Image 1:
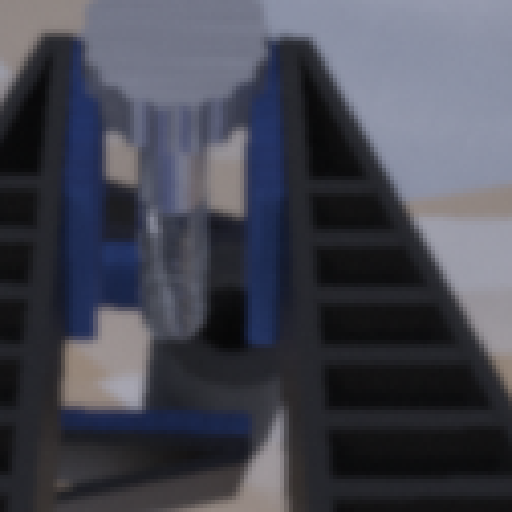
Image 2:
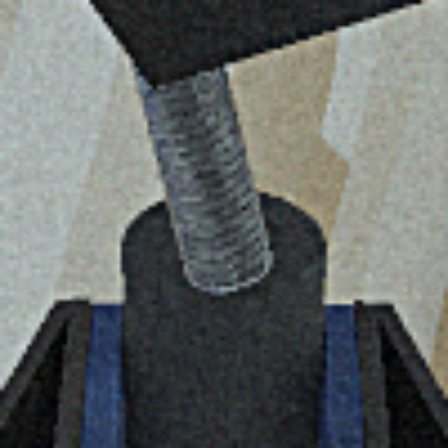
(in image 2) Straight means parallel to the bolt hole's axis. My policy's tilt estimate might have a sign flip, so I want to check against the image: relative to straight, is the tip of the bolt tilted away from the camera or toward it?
The tip is tilted away from the camera.

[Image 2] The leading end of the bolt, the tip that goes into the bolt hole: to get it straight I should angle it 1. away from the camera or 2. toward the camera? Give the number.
2

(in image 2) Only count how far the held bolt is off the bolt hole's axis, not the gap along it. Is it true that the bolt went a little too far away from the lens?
No

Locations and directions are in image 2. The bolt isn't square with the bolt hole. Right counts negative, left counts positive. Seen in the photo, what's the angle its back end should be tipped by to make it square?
-12°

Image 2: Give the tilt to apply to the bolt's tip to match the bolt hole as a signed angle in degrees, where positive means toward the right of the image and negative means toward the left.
-12°

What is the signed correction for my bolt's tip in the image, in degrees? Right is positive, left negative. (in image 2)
-12°
